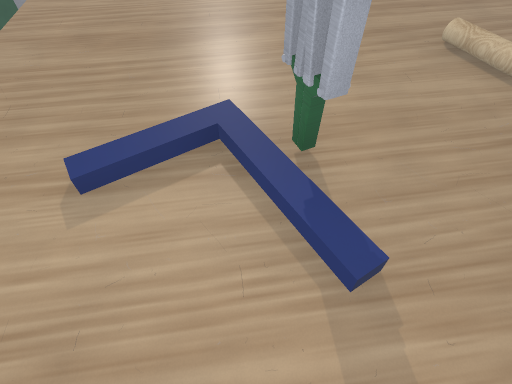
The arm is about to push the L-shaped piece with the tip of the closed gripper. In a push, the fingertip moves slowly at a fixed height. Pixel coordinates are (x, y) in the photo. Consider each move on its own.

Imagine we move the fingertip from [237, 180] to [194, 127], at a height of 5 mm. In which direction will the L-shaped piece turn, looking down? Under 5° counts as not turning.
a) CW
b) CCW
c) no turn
c

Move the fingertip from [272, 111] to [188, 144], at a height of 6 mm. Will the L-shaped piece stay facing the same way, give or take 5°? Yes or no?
No

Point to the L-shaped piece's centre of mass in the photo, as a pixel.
[224, 164]
